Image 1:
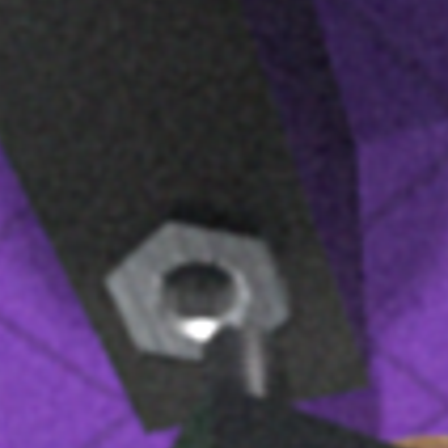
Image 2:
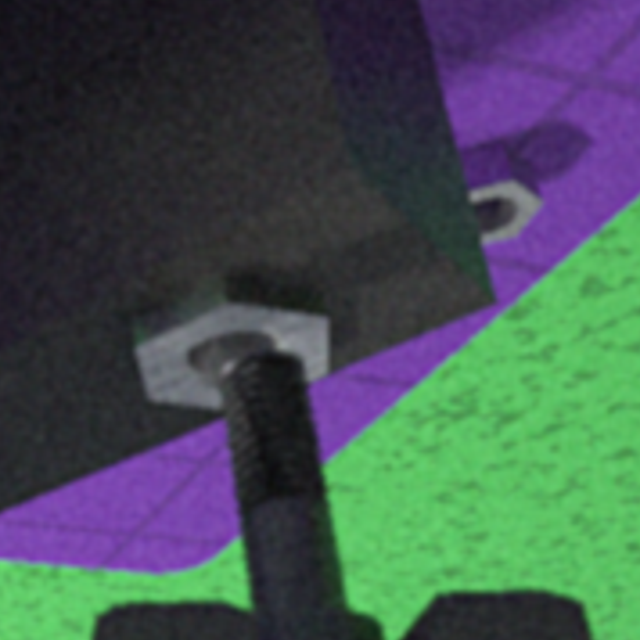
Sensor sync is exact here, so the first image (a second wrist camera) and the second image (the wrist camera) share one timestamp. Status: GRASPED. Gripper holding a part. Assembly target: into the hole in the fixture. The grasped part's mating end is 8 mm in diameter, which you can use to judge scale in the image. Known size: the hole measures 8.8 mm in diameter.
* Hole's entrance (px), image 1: [199, 297]
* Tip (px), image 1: [238, 347]
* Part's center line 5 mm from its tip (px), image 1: [237, 379]
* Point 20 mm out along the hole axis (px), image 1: [191, 429]
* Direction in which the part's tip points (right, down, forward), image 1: [0.00, -0.75, 0.66]
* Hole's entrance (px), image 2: [233, 361]
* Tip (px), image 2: [261, 370]
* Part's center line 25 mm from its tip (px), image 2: [304, 636]
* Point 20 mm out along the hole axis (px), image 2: [261, 557]
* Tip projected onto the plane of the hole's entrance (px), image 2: [255, 330]
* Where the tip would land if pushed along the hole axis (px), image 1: [239, 321]

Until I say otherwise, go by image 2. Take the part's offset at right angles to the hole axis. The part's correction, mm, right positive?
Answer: -2.3 mm

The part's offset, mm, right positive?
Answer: 2.3 mm

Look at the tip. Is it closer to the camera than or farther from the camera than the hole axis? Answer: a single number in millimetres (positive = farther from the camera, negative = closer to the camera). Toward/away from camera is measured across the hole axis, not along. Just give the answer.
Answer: -4.8

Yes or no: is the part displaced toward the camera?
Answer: Yes

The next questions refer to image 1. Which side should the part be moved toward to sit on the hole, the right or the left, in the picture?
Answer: left

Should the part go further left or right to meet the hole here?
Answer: left
